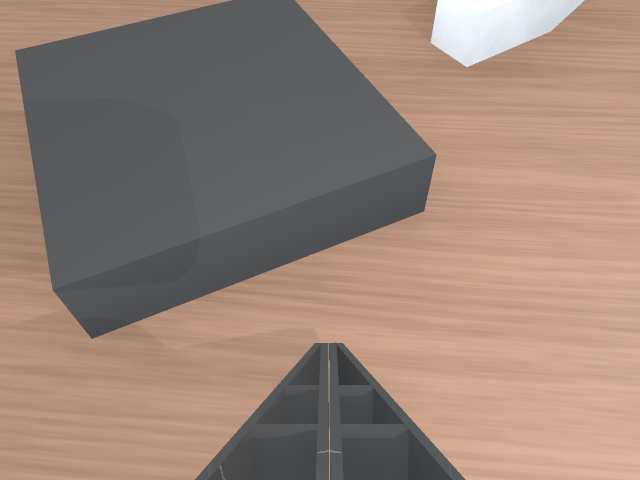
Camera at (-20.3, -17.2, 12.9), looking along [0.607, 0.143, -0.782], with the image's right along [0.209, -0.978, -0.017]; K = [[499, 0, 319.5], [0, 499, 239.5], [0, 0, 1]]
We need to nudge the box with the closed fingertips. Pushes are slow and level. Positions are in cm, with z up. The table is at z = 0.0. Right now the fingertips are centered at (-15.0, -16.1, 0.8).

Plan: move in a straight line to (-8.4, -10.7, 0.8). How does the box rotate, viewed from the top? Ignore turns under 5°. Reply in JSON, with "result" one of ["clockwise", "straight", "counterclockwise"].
{"result": "straight"}
